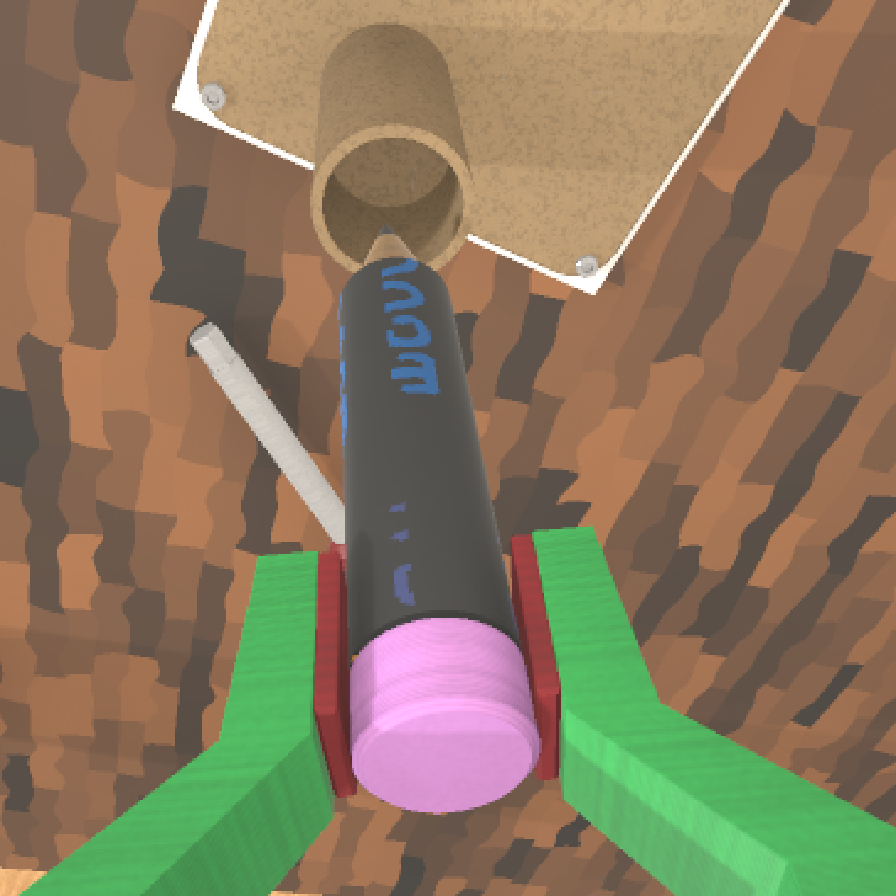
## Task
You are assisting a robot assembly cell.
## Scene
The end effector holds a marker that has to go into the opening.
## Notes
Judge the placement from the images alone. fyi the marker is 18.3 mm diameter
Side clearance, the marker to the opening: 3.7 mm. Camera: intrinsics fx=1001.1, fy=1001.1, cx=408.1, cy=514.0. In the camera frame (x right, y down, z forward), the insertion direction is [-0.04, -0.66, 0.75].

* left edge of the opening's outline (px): (322, 211)
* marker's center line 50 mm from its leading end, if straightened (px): (392, 381)
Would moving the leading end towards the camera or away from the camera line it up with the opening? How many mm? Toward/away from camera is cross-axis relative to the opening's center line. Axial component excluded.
towards, 3.6 mm
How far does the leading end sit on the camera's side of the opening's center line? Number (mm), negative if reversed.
-3.6
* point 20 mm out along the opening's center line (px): (396, 258)
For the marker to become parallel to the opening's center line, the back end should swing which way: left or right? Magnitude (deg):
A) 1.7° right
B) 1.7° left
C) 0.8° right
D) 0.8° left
B
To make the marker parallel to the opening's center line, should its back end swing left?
yes
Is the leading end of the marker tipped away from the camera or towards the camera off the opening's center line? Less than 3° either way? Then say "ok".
ok
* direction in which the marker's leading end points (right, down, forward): [-0.07, -0.65, 0.75]
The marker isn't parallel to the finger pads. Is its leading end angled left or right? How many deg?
left, 1.7°
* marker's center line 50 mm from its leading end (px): (403, 380)
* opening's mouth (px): (393, 207)
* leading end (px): (386, 229)
